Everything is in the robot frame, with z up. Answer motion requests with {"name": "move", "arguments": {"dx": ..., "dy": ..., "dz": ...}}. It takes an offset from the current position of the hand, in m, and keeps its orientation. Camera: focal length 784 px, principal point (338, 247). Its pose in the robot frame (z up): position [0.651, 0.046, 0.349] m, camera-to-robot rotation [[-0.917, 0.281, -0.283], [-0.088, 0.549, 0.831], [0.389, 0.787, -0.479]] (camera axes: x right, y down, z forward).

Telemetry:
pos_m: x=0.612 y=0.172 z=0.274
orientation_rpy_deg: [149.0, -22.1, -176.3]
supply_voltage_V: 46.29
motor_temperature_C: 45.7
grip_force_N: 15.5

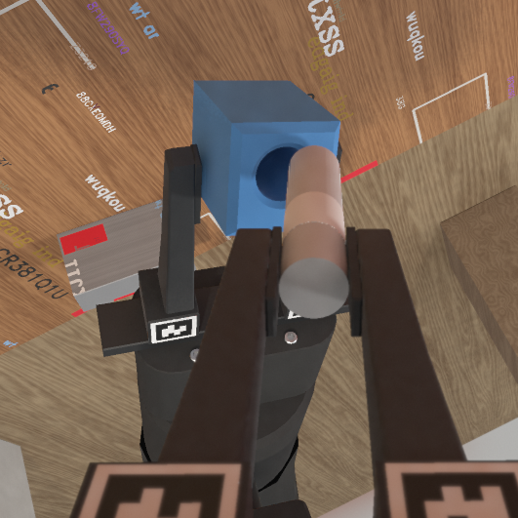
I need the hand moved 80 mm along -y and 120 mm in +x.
{"name": "move", "arguments": {"dx": 0.120, "dy": -0.080, "dz": 0.000}}
